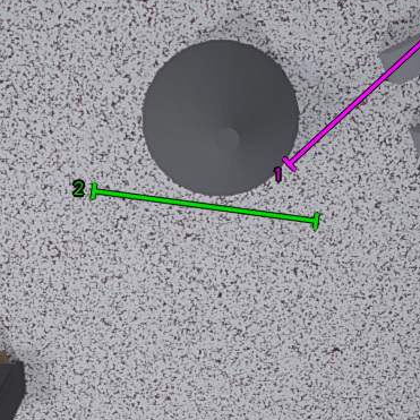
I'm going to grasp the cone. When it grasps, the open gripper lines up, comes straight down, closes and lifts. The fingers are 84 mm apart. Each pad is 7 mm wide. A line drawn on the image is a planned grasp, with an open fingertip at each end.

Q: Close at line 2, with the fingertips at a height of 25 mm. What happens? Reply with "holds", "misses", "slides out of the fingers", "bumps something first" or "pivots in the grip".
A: misses
